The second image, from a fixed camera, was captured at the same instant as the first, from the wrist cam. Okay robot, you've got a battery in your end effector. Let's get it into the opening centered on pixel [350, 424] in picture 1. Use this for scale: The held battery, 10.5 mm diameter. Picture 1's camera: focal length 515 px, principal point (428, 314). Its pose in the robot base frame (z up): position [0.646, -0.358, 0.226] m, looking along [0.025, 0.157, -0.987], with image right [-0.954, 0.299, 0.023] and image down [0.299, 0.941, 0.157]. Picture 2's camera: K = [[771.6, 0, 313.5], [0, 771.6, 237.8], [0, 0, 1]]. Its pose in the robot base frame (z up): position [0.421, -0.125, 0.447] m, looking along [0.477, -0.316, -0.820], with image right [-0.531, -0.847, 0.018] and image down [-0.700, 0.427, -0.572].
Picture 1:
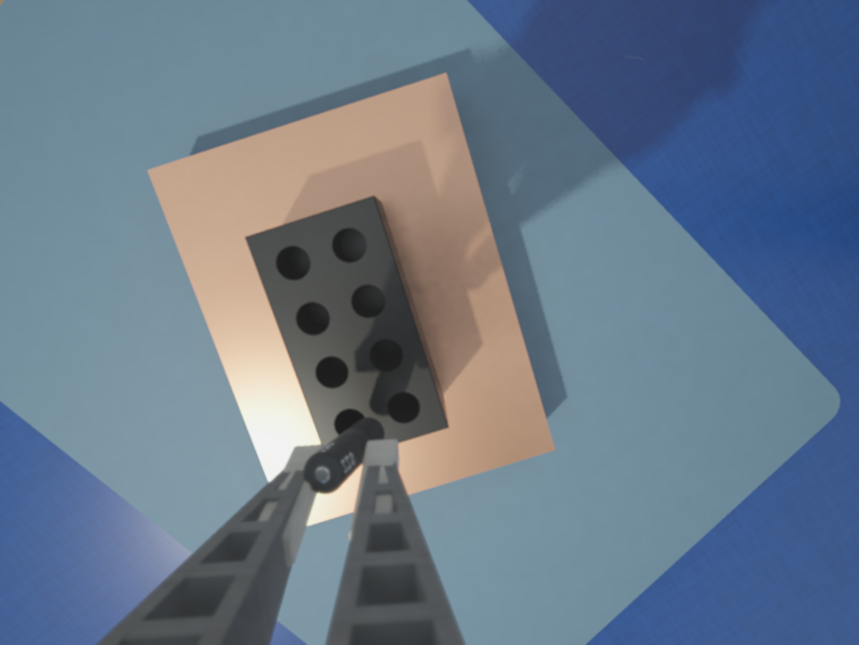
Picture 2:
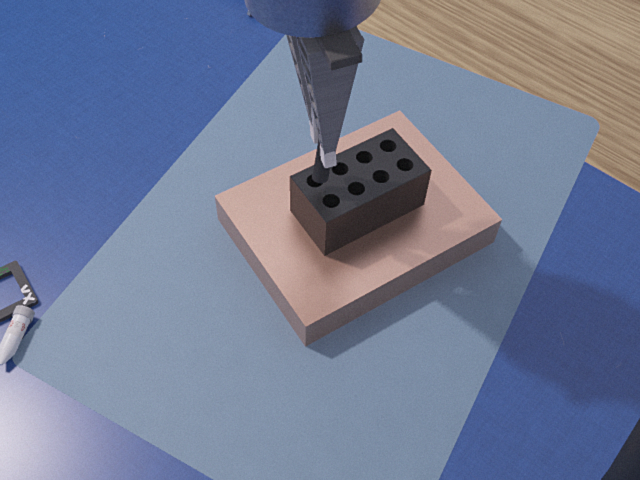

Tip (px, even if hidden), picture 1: (369, 433)
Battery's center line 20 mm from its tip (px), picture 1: (351, 448)
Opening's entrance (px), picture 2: (314, 180)
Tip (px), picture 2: (320, 178)
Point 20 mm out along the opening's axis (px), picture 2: (315, 160)
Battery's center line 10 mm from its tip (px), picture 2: (322, 166)
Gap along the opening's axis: 11.0 mm
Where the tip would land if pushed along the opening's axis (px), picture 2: (319, 189)
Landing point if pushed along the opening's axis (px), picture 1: (372, 421)
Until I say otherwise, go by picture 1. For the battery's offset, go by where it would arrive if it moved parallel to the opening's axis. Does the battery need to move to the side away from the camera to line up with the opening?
Yes
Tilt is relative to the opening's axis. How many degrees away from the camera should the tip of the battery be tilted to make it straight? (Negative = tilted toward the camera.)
-6°
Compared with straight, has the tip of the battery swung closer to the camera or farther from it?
farther
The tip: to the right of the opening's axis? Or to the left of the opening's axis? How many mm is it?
Right, 6.9 mm
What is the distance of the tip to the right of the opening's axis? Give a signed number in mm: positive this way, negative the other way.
6.9
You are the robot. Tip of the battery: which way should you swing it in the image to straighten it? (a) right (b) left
b
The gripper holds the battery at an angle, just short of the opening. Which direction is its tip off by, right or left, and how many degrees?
Right, 12 degrees
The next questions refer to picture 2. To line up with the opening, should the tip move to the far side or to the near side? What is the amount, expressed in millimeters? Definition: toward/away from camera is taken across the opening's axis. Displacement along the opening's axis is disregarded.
Far side, 6.9 mm
